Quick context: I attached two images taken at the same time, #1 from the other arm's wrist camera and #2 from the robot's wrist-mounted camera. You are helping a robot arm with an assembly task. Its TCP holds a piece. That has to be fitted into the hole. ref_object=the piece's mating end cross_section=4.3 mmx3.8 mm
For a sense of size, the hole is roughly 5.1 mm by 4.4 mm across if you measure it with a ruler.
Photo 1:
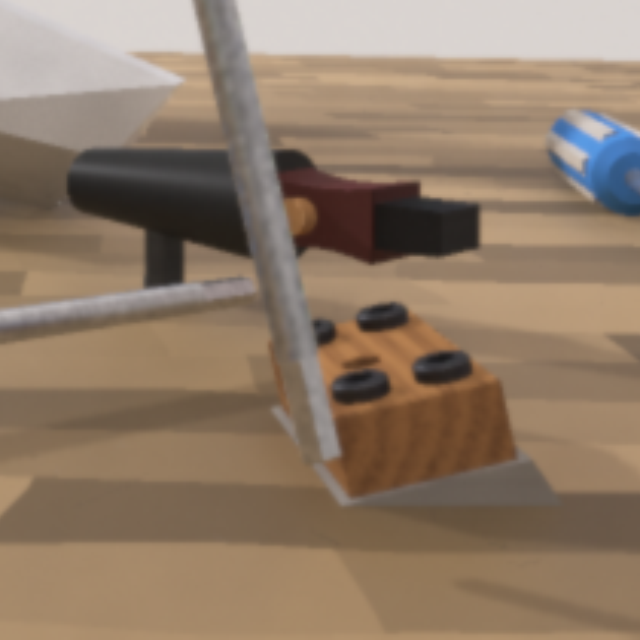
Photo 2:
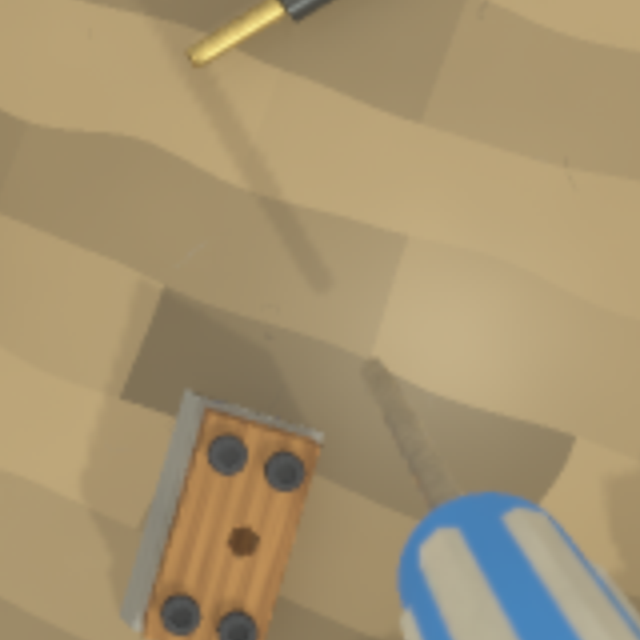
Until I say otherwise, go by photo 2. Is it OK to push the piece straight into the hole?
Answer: Not yet. Tilt the piece's tail end 3° to the right and 9° toward the top of the picture, pivoting on its leading end. Roll it 4° anticlockwise, as seen from its tail end. Move the piece 20.3 mm to the left and 27.1 mm toward the bottom of the picture. Then guide it straight in.
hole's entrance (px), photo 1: (361,361)
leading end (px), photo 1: (321,460)
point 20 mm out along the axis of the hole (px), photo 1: (325,193)
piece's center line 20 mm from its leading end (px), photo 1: (274,258)
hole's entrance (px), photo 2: (243,541)
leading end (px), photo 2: (372,369)
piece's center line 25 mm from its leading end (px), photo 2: (395,410)
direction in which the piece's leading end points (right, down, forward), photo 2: [0.08, -0.14, 0.99]
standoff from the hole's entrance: 0.4 mm
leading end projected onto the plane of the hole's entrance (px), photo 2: (372,369)
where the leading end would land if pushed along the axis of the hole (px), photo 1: (322,464)
